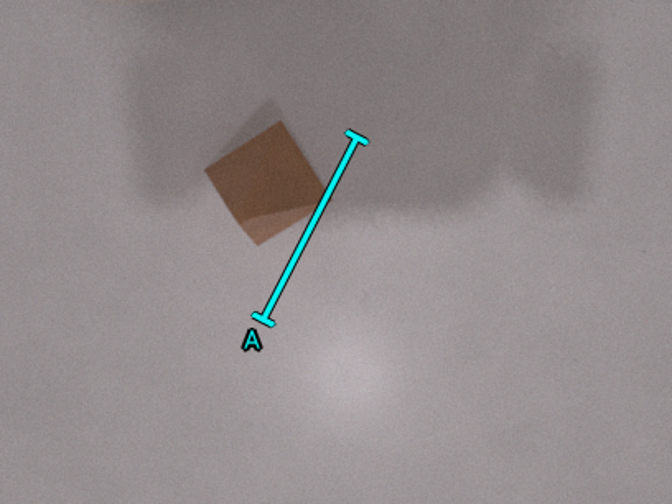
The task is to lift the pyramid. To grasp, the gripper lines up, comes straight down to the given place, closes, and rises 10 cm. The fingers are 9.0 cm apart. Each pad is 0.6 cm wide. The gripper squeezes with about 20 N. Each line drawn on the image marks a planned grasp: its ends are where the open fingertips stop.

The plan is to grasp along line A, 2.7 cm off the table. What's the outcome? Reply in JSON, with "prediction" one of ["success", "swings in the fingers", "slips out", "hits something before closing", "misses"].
{"prediction": "misses"}
